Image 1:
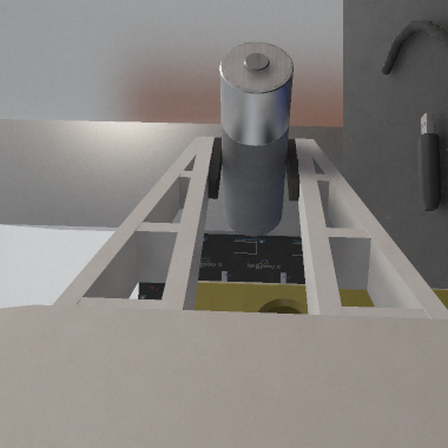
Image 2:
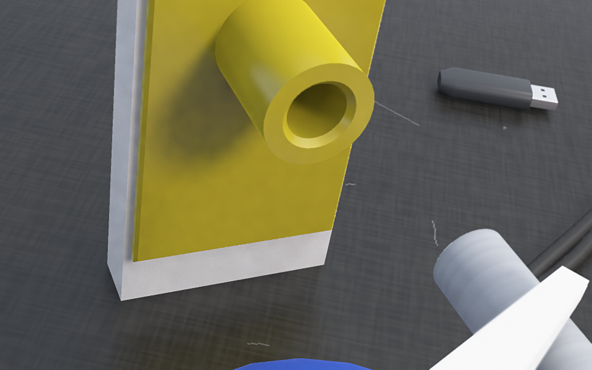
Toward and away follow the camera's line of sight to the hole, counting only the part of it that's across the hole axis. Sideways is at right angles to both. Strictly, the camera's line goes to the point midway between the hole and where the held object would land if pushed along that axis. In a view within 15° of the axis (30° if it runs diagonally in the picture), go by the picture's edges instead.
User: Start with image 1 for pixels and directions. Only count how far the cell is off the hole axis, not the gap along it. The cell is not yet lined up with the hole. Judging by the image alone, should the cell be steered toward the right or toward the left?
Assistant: Toward the right
